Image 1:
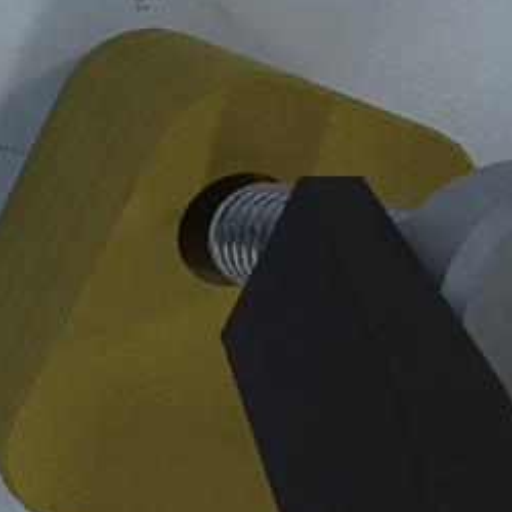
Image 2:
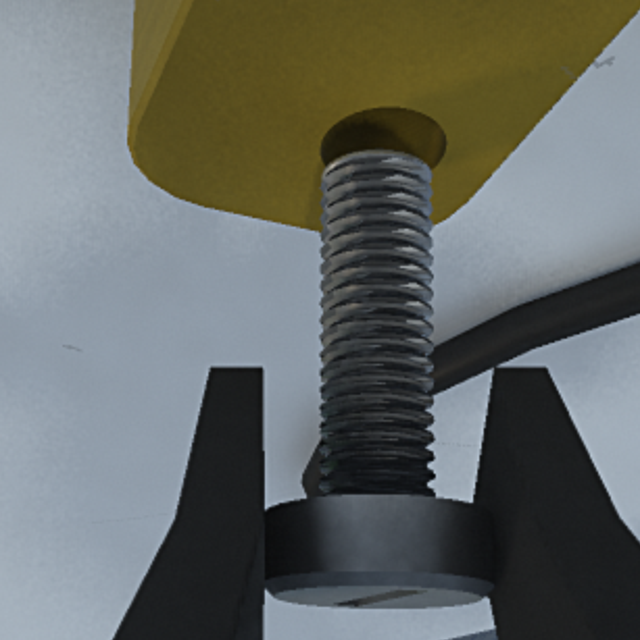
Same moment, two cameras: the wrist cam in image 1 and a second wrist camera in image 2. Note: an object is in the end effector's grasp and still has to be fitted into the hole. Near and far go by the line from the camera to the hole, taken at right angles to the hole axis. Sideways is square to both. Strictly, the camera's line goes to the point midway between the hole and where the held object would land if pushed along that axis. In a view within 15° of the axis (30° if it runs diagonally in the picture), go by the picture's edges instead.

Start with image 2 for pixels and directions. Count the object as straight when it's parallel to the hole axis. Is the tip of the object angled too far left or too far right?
Too far right

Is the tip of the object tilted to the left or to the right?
The tip is tilted to the right.

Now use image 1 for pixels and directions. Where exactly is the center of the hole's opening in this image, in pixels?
(238, 230)

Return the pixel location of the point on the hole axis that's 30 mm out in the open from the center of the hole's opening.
(447, 371)

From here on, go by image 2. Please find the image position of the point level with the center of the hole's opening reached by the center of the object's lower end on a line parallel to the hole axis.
(375, 151)

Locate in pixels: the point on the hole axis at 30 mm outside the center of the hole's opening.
(399, 452)

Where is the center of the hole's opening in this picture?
(383, 148)

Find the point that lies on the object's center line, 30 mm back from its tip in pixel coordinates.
(376, 502)

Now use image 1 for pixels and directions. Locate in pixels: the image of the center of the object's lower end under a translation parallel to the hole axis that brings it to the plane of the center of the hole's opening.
(246, 226)

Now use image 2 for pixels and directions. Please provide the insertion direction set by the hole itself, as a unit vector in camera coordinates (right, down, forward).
[0.00, -0.91, 0.42]

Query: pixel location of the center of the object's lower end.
(376, 172)

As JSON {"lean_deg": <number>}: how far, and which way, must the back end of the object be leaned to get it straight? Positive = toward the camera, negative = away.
{"lean_deg": 11}

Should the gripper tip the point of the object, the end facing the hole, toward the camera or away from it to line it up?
Away from it

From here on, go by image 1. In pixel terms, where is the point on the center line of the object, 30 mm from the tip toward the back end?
(503, 298)

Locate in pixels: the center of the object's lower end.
(259, 234)

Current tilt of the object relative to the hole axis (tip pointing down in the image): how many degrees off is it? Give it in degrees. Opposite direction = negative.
10

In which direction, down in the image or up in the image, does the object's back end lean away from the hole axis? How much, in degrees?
up, 10 degrees
